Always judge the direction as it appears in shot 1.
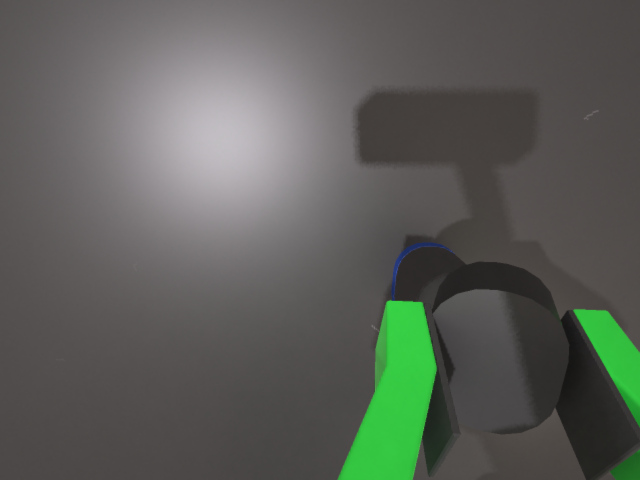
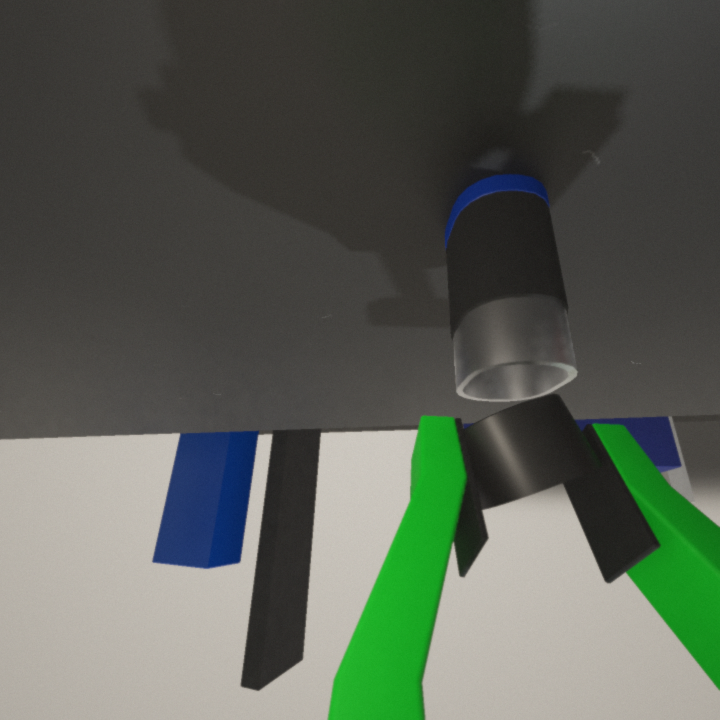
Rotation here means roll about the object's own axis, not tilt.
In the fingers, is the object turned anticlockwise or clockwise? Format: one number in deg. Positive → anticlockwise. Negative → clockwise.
1

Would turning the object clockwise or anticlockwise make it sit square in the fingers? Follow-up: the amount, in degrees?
1° clockwise
